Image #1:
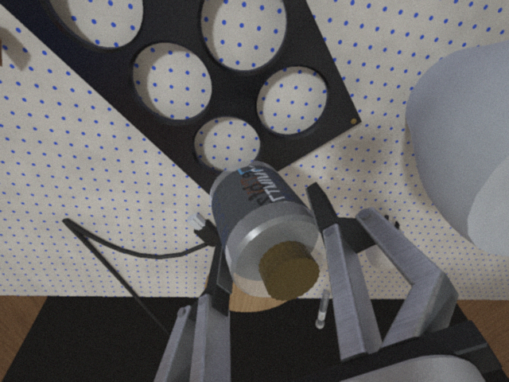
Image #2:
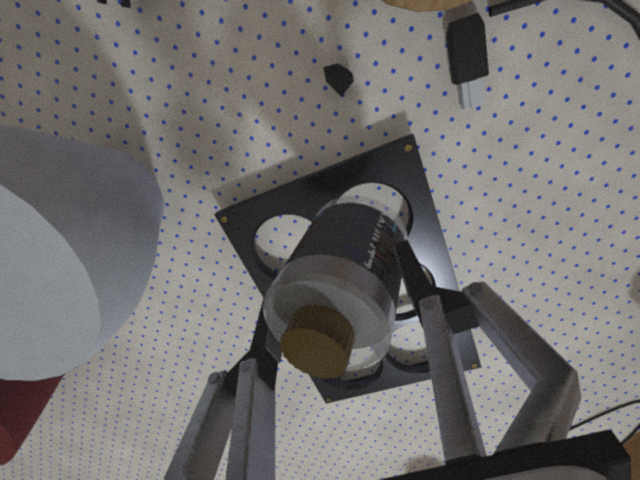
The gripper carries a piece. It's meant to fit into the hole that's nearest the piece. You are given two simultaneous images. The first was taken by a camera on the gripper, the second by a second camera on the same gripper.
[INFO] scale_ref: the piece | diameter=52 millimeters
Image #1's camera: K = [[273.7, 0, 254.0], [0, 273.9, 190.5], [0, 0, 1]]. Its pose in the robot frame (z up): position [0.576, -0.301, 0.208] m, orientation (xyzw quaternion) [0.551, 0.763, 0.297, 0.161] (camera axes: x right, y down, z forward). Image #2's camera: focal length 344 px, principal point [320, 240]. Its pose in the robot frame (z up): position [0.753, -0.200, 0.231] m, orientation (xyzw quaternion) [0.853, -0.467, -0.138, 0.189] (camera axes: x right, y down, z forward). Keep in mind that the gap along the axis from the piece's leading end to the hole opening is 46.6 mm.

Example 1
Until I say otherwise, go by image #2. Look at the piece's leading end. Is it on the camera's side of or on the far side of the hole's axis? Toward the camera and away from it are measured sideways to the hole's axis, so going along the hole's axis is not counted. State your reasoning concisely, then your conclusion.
Image #2: leading end at [359, 237], hole at [370, 221]
Image #1: leading end at [246, 194], hole at [227, 149]
Let g be the gap along the axis, d the offset away from image #2's camera, and s the offset to the right in image #2
s ≈ -8.1 mm
In image #2 it looks 7.2 mm out along the axis: 0.41 g + 0.91 d + 0.04 s = 7.2
In image #1 it looks 30.6 mm out along the axis: 0.51 g - 0.78 d + 0.37 s = 30.6
Solving: g = 46.5 mm, d = -12.7 mm
So: Camera's side
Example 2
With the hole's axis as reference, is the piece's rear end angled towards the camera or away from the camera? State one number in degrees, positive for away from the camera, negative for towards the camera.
+4
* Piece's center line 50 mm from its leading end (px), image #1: [271, 239]
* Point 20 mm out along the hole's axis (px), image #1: [227, 163]
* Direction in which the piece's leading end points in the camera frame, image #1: [-0.29, -0.47, 0.83]
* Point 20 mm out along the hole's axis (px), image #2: [372, 234]
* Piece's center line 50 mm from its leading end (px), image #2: [334, 298]
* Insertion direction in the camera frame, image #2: [0.06, -0.45, 0.89]
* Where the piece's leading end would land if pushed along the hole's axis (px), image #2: [356, 206]
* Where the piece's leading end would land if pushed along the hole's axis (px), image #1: [243, 158]
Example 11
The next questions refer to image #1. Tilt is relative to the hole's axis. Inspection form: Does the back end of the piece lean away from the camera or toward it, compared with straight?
The back end leans 10° toward the camera.
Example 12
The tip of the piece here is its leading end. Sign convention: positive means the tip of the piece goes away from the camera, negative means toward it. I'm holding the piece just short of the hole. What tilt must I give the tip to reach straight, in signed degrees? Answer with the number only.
-10
